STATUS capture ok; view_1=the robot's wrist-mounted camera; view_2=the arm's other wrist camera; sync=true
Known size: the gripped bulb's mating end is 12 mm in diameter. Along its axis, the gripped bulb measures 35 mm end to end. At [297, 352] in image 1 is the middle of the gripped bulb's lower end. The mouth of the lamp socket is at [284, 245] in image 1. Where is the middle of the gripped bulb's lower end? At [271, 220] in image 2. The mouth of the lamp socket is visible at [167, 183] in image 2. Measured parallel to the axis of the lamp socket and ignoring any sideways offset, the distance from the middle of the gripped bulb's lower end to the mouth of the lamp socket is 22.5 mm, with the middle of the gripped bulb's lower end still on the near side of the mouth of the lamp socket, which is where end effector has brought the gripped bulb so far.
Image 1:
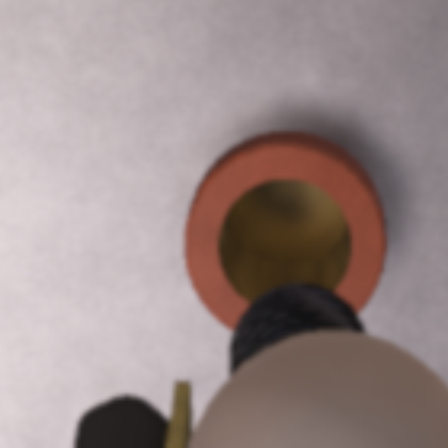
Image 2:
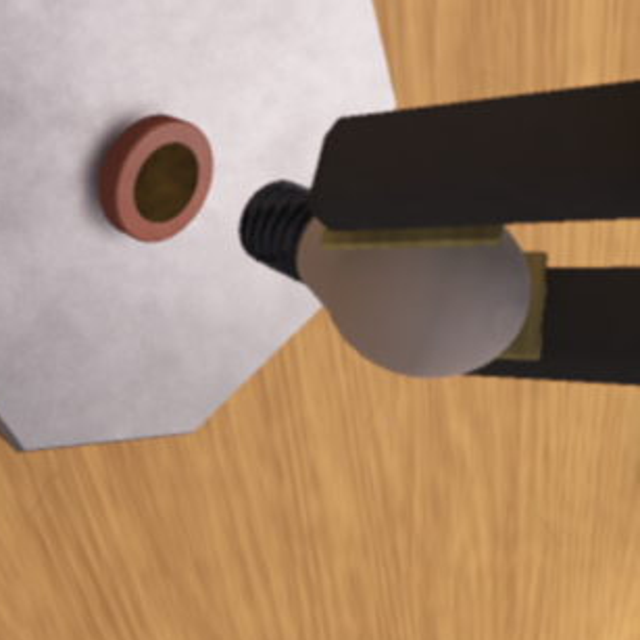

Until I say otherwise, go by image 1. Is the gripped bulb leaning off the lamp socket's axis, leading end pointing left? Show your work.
Leading end at [297, 352]
10 mm back along its center line: [310, 404]
If it were straight, that would be at [293, 414]
The difference has a component of 15.8 px right
At about 13.2 px/mm, that's 15.8 / 13.2 = 1.2 mm
Its rear end leans asin(1.2 / 10) = 7° that way, so its leading end points left
Final answer: Yes
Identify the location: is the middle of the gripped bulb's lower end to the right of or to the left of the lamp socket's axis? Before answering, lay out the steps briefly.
Leading end at [297, 352], lamp socket at [284, 245]
Gap along the axis ≈ 22.5 mm
Pushed straight in, it lands at [303, 247]
Its miss has a component of 18.8 px right
Scale that way ≈ 10.01 px/mm
Offset = 18.8 / 10.01 = 1.9 mm
Final answer: Right
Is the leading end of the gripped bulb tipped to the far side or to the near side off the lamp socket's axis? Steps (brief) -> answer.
Leading end at [297, 352]
10 mm back along its center line: [310, 404]
If it were straight, that would be at [293, 414]
The difference has a component of 10.3 px to the near side
At about 13.31 px/mm, that's 10.3 / 13.31 = 0.8 mm
Its rear end leans asin(0.8 / 10) = 5° that way, so its leading end points to the far side
Final answer: Far side
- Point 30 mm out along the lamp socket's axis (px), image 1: [270, 396]
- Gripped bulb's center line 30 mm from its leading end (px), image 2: [460, 301]
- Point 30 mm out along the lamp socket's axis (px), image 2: [320, 248]
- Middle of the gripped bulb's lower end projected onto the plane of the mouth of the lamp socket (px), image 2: [162, 175]
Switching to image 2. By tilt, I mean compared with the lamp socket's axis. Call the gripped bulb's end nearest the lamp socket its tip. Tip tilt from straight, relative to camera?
8° away from the camera.
